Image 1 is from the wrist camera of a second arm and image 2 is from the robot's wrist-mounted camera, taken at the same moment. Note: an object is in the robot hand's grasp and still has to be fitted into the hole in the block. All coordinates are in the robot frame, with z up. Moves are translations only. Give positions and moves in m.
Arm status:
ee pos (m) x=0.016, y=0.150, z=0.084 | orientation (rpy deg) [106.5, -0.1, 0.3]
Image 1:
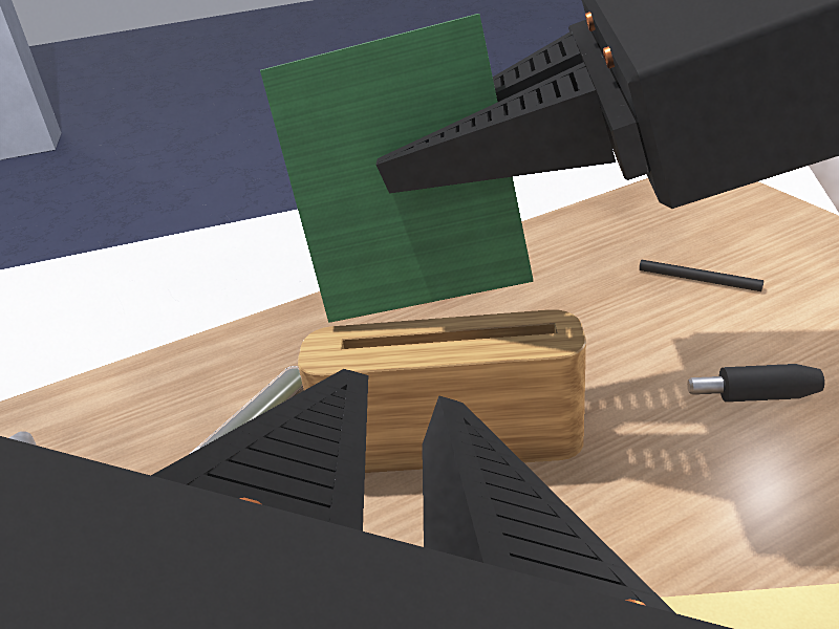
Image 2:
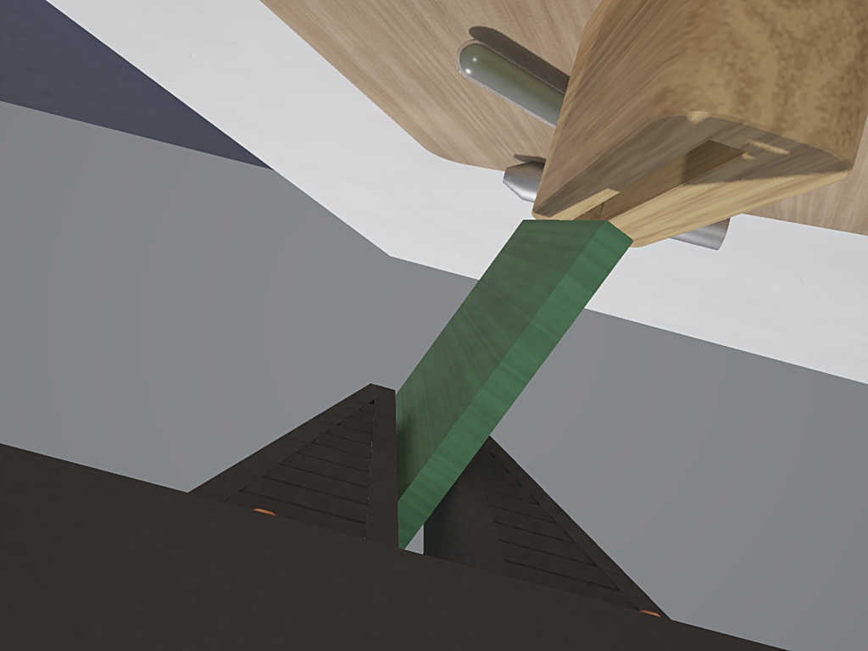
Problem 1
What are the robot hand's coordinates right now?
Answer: x=0.016, y=0.150, z=0.084
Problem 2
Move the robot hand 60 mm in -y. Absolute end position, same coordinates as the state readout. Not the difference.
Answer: x=0.016, y=0.090, z=0.084
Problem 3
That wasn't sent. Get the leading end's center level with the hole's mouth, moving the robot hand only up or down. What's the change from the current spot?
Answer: x=0.000, y=0.000, z=-0.007
